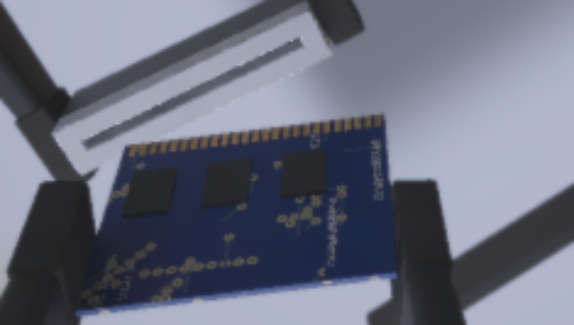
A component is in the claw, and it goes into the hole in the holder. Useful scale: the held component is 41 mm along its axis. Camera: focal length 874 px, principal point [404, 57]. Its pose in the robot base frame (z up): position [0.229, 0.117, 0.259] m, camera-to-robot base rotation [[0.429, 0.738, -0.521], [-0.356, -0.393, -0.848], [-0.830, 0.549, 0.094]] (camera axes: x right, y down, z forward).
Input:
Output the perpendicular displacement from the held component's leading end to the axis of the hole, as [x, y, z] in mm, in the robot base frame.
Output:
[-4.5, 6.6, 10.6]
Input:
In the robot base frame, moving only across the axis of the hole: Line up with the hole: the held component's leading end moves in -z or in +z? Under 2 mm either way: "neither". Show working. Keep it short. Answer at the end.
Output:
Move right ≈ -13.2 mm, along [0.38, -0.55, -0.74]
Move away from the camera ≈ 1.2 mm, along [0.47, -0.58, 0.67]
z: -13.2 × -0.74 + 1.2 × 0.67 = 10.6 mm
So: +z
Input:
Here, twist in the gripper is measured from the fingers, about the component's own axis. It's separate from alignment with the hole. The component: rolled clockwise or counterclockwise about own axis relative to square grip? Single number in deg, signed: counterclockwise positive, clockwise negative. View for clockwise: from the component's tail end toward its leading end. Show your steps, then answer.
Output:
Across its leading end, its midline runs from [129, 147] to [381, 116]
Square in the fingers, that would run from [125, 129] to [382, 134]
So it's rolled about 10° counterclockwise
So: 10
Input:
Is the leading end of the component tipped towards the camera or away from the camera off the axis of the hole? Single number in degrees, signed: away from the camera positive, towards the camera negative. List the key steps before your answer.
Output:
Leading end at [255, 132]
30 mm back along its center line: [242, 242]
If it were straight, that would be at [255, 206]
The difference has a component of 39.4 px away from the camera
At about 5.31 px/mm, that's 39.4 / 5.31 = 7.4 mm
Its tail end leans asin(7.4 / 30) = 14° that way, so its leading end points towards the camera
So: -14
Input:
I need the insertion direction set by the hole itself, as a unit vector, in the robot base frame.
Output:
[-0.80, -0.60, 0.04]
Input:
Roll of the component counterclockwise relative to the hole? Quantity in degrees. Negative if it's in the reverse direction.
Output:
-17
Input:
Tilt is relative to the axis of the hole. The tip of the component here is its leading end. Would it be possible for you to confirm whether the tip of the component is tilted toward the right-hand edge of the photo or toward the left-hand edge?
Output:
It is tilted toward the right-hand edge.
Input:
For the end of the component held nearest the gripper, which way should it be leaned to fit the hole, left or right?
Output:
right
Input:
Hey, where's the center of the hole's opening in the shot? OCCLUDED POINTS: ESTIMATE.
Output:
[193, 93]
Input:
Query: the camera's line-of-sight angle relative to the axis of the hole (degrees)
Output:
22
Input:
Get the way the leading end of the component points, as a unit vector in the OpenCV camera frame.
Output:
[-0.07, -0.55, 0.83]
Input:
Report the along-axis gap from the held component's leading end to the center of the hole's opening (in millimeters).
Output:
20.5
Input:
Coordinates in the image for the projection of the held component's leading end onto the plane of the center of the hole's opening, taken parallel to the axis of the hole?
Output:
[255, 93]
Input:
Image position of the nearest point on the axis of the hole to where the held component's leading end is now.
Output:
[186, 132]
